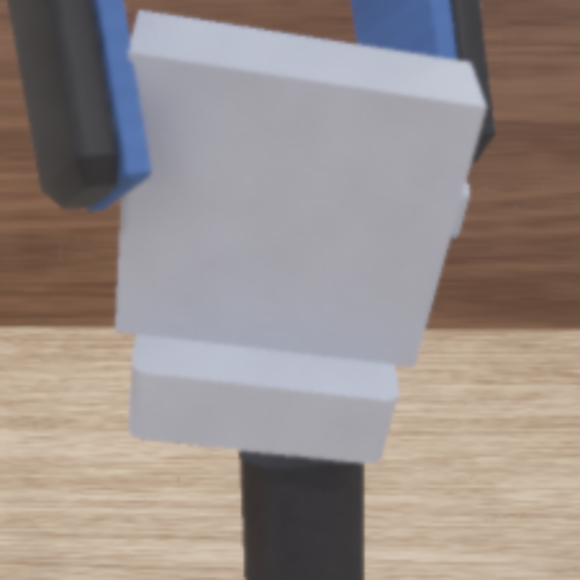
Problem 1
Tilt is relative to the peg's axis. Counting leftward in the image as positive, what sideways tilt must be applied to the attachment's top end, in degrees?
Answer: 9°

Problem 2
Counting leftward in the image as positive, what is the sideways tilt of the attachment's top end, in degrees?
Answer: -9°

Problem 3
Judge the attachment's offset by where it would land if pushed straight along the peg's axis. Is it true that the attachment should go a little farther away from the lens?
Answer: Yes

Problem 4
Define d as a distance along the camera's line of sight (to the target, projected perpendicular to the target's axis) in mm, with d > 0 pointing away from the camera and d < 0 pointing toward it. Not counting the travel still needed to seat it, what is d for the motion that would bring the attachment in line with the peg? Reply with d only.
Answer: 2.2

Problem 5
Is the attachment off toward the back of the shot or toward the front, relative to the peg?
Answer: Toward the front

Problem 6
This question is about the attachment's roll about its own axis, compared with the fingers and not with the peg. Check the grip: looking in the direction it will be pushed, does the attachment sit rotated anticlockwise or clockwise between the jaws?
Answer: It sits rotated clockwise between the jaws.

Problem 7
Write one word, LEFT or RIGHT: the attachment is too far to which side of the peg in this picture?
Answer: LEFT

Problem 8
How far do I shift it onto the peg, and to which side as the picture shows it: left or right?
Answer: 4.6 mm to the right

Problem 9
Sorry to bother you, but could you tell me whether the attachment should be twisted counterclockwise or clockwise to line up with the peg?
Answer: Counterclockwise

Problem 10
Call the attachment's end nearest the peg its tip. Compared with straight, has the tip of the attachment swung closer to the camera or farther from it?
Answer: farther

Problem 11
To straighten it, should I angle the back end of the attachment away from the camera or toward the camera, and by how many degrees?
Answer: Away from the camera, 20 degrees
